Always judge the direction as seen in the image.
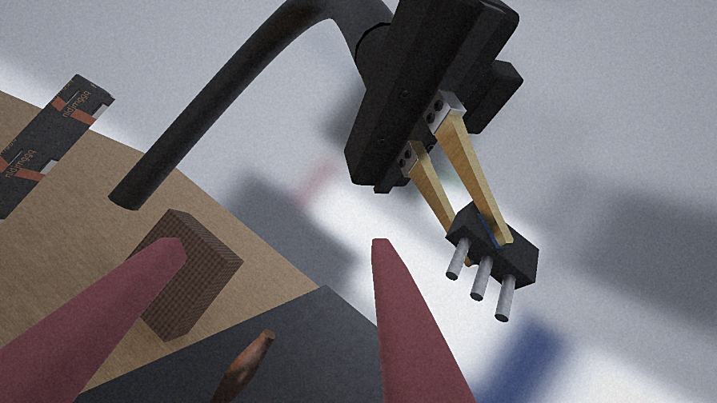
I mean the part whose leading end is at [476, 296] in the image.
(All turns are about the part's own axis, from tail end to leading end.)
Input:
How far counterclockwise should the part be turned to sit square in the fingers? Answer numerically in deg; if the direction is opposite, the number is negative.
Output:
5
